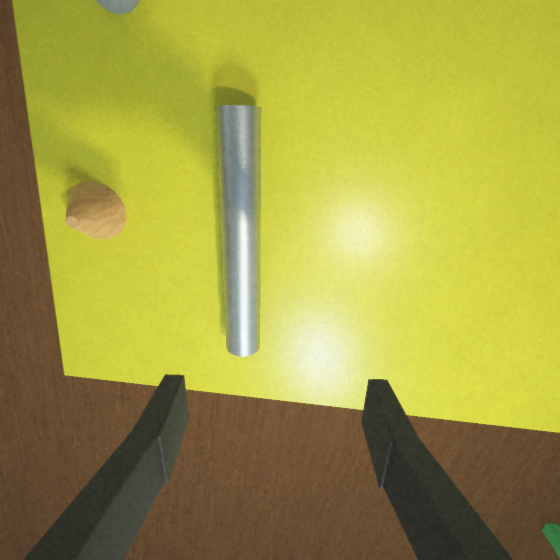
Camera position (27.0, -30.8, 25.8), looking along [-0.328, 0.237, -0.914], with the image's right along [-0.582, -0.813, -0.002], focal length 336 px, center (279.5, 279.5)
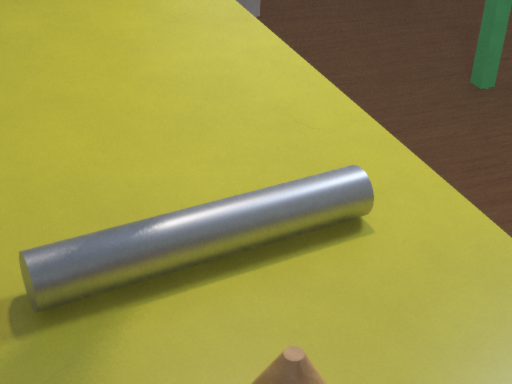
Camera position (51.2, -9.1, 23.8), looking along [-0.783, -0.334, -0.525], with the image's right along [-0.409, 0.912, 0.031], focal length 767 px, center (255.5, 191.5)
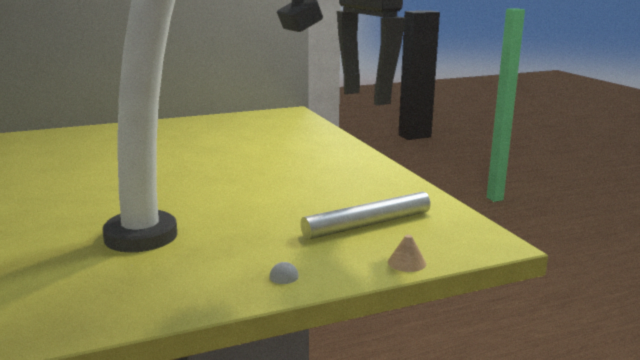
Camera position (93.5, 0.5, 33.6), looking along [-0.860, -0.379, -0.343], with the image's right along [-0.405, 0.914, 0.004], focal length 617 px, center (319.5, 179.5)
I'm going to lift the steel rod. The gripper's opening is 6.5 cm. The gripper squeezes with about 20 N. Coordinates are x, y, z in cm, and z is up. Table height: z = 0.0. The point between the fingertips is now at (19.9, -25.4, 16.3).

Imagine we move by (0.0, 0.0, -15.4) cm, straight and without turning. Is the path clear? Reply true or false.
false

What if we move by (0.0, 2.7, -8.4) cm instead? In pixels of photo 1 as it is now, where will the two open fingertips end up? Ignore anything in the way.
(188, 318) and (294, 321)

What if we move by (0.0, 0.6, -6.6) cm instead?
(209, 314) and (327, 317)

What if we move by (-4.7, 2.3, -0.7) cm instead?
(222, 476) and (367, 479)

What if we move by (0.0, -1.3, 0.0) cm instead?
(213, 381) and (395, 385)

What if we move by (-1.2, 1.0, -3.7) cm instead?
(207, 367) and (341, 370)

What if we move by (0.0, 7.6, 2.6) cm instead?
(4, 548) and (191, 552)

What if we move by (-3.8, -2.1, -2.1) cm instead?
(291, 396) and (436, 399)

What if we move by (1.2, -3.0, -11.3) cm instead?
(254, 236) and (356, 239)
